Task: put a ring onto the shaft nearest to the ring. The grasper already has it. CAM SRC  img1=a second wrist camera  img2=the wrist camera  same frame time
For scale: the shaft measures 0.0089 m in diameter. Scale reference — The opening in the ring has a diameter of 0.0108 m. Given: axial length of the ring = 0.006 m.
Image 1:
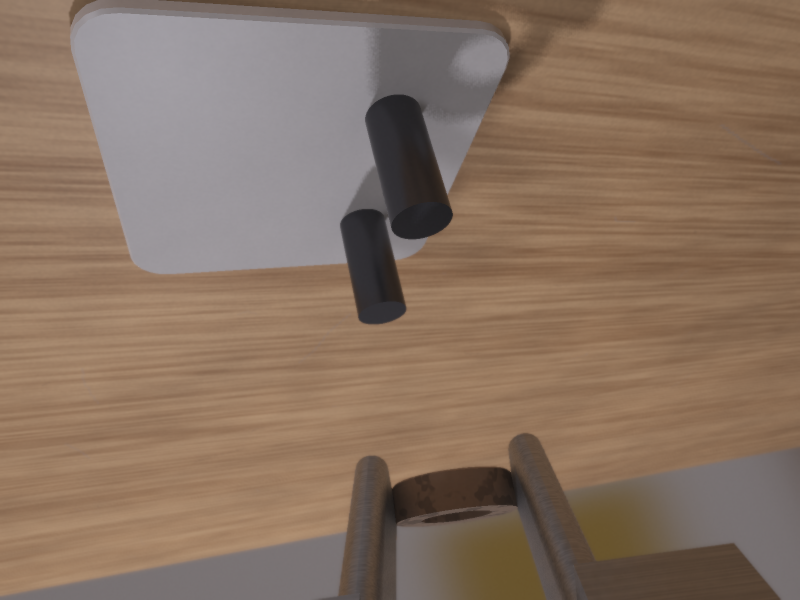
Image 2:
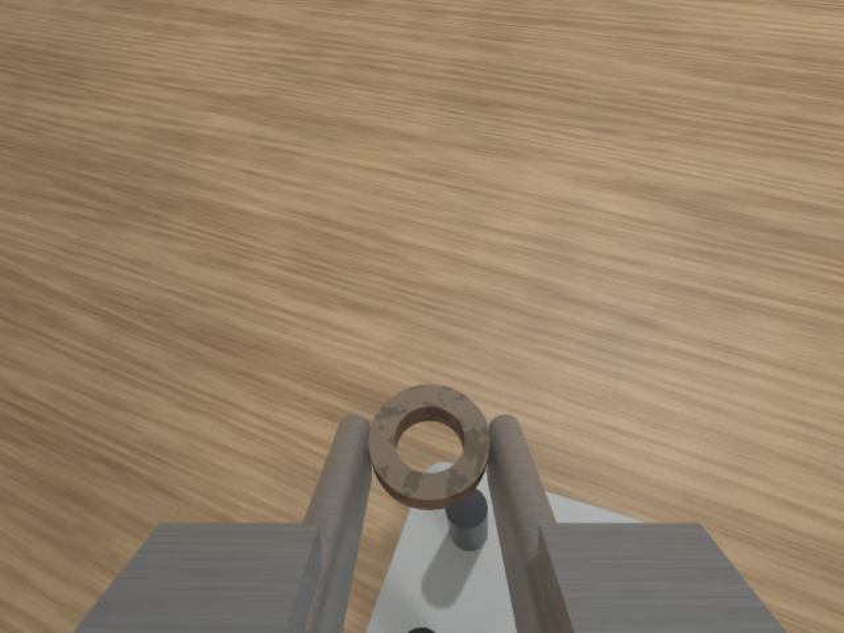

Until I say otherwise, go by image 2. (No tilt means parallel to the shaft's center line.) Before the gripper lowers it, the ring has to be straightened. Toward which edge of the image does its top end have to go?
Left

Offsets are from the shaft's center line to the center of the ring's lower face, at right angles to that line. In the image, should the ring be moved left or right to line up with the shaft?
Right

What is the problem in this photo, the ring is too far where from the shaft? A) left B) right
A

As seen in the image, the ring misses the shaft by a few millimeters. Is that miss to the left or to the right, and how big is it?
To the left, 4.8 mm
